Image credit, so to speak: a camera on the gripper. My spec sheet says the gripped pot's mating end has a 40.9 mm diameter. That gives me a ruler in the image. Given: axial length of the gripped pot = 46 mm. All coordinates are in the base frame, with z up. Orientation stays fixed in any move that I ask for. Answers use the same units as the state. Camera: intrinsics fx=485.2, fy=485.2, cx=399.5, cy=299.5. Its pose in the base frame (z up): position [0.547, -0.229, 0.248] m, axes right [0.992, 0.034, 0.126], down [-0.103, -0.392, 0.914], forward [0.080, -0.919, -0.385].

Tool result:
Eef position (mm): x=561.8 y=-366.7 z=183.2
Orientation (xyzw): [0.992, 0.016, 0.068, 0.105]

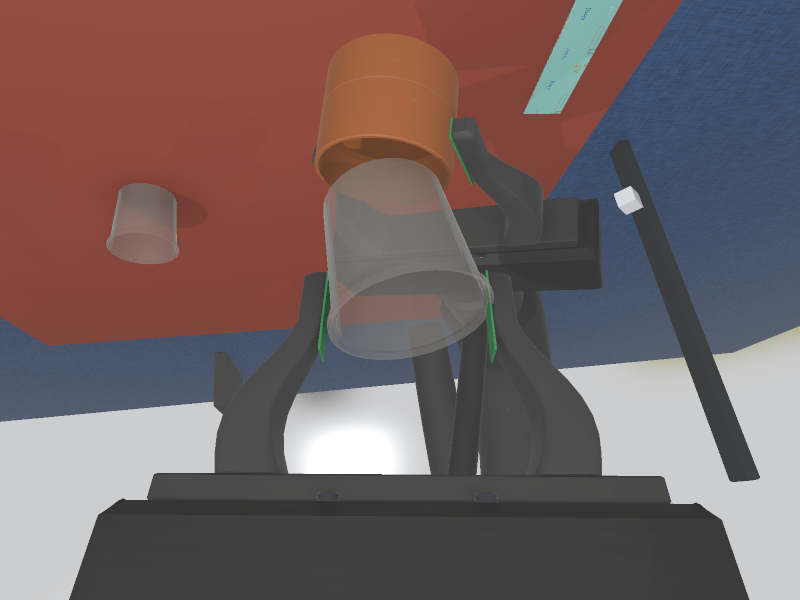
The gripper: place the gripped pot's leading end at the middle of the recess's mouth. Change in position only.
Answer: x=0.9 y=5.8 z=-8.2
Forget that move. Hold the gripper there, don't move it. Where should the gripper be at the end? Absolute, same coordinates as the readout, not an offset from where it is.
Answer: x=561.8 y=-366.7 z=183.2
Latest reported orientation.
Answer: [0.992, 0.016, 0.068, 0.105]
